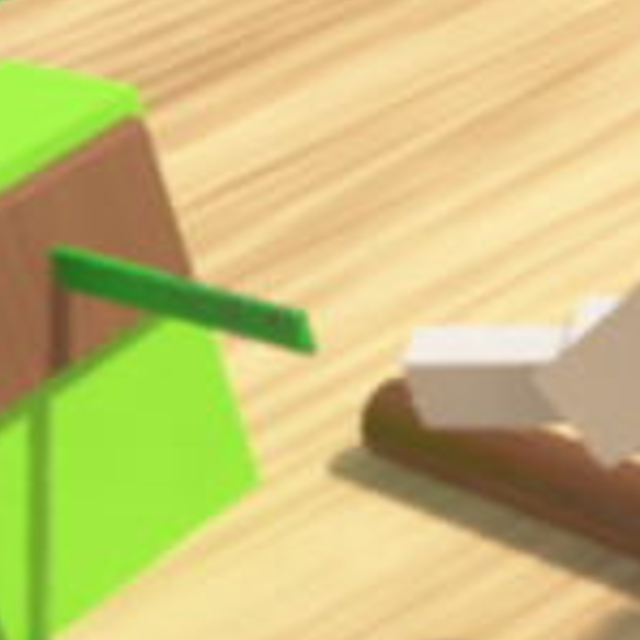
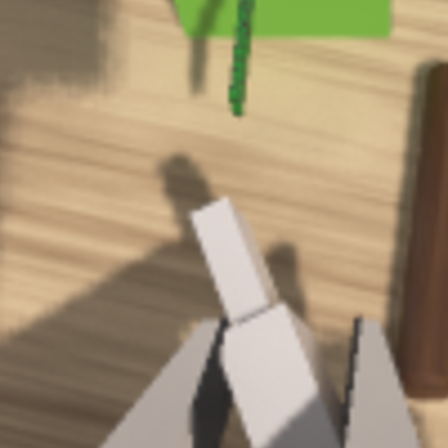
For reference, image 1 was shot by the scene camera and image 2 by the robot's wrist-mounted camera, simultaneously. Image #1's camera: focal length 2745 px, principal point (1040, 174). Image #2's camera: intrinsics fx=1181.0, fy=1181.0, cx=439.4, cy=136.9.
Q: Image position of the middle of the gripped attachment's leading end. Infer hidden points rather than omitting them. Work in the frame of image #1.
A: (418, 377)

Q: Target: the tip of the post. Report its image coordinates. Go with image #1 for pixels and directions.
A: (306, 333)

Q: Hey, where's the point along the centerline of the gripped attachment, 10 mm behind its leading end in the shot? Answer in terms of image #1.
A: (496, 376)

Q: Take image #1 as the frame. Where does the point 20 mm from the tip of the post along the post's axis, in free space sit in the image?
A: (422, 365)

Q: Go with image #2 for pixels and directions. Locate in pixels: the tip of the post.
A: (236, 107)

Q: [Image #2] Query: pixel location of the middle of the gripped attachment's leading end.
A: (219, 217)

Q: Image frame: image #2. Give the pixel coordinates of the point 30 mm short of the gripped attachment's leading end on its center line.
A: (283, 384)

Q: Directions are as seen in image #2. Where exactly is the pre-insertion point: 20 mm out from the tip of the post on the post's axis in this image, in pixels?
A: (225, 213)

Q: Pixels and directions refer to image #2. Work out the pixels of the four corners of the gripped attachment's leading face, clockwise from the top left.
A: (188, 213), (226, 195), (249, 220), (213, 238)

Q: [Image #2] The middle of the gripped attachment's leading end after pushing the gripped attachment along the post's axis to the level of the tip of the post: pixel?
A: (230, 110)

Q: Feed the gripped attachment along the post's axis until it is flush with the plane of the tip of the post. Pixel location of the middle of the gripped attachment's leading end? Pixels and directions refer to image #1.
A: (303, 345)

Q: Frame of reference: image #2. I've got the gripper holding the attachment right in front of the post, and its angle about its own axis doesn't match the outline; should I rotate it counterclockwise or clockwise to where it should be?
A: Rotate it 11° clockwise.

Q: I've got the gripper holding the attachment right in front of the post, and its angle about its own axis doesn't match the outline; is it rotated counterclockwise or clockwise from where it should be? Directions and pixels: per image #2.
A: It's rotated 11° counterclockwise from where it should be.

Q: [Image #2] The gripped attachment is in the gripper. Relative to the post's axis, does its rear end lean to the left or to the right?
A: Right

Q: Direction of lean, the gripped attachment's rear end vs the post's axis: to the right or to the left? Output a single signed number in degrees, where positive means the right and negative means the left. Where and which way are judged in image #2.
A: 23

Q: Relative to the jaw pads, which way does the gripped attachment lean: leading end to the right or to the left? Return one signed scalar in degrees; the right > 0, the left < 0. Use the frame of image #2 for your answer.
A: -24

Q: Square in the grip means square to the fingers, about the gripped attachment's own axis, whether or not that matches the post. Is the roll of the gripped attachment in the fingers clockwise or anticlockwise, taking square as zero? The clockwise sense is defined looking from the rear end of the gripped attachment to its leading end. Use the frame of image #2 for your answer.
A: Anticlockwise

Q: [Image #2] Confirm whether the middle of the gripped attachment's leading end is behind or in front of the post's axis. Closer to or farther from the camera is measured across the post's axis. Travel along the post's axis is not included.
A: Behind

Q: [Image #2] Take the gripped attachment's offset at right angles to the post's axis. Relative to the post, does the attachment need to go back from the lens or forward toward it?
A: Forward toward the lens, 1 mm.

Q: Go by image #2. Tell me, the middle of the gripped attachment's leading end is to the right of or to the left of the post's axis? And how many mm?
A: Left, 1 mm

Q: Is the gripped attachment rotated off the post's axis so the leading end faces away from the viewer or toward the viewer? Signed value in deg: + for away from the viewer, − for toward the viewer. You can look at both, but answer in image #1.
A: -19

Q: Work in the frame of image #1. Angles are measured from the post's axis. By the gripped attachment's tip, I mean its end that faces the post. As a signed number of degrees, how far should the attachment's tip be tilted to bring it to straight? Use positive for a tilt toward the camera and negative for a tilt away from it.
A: -19°
